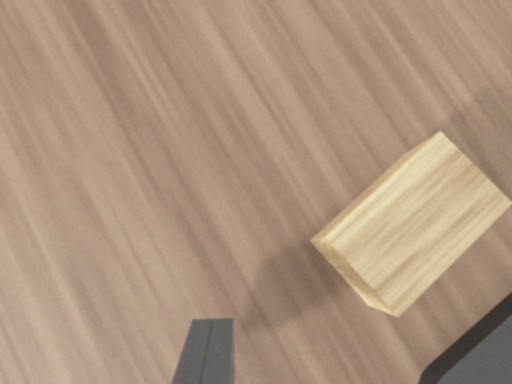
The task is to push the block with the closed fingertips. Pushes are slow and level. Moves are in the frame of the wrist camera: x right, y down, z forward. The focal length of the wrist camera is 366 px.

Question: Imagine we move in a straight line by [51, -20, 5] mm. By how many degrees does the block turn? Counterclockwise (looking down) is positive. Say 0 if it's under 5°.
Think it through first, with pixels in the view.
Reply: The push goes from [214, 345] to [386, 274].
In the view, it goes mostly right.
The center of mass is at [401, 223].
The push's line passes below the center of mass.
Pushing right, below the center of mass, turns it counterclockwise.
Answer: 14

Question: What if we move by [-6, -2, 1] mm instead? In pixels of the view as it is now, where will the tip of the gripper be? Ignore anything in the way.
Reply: [192, 336]

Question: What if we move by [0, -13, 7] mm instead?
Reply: [216, 295]

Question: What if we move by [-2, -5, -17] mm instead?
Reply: [197, 355]
